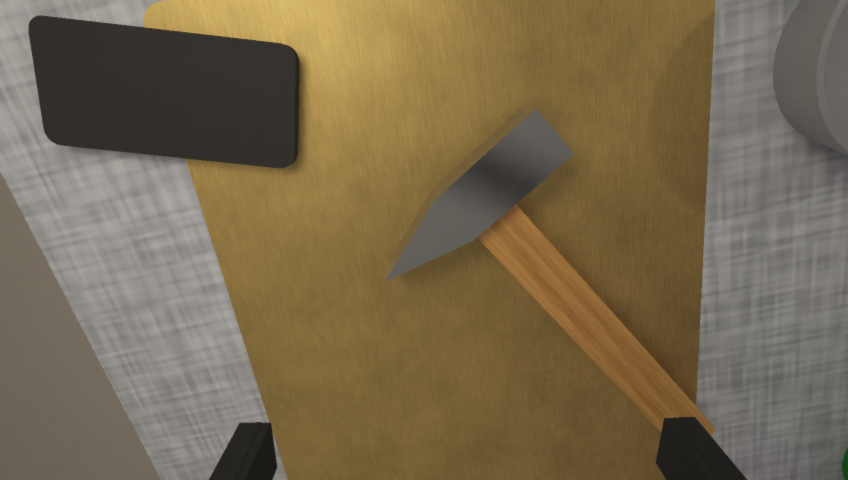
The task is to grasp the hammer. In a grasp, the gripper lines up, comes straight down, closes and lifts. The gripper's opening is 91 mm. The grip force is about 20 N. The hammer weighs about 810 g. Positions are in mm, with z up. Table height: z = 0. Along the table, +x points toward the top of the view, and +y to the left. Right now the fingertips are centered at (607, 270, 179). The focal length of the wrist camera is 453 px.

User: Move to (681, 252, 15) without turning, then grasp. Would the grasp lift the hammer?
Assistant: No
